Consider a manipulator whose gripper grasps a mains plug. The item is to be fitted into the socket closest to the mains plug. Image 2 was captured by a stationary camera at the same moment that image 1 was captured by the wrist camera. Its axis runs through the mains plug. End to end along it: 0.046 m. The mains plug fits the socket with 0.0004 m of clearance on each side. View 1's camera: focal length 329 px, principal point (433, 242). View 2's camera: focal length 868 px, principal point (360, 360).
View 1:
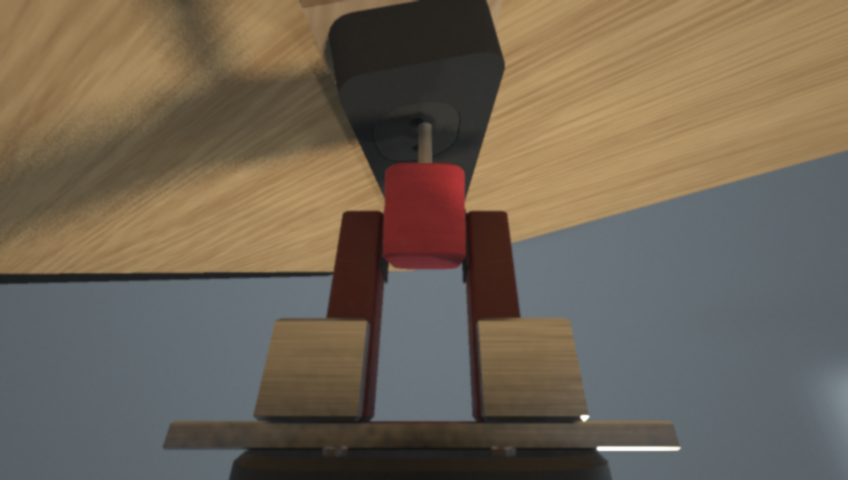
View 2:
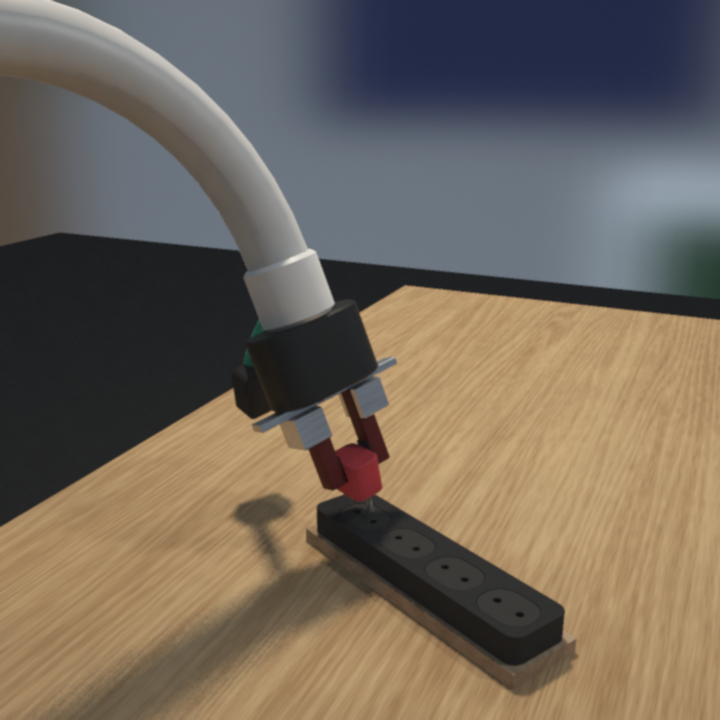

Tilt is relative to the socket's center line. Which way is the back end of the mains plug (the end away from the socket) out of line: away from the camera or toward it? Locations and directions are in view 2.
Toward it
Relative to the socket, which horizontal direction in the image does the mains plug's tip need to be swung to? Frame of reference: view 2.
Left
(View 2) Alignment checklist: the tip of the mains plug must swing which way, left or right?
left
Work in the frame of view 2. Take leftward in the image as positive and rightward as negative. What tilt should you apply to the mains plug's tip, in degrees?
10°
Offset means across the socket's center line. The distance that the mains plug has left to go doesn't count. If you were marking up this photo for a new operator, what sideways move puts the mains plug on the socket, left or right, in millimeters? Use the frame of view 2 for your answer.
Right, 1.8 mm
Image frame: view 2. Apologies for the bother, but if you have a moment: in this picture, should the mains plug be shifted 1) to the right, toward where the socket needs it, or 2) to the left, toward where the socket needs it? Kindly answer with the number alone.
1
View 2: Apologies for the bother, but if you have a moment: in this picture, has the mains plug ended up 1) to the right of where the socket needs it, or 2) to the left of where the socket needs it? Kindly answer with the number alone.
2
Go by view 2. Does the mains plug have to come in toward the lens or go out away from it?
in
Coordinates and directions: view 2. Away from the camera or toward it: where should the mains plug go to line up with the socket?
Toward it
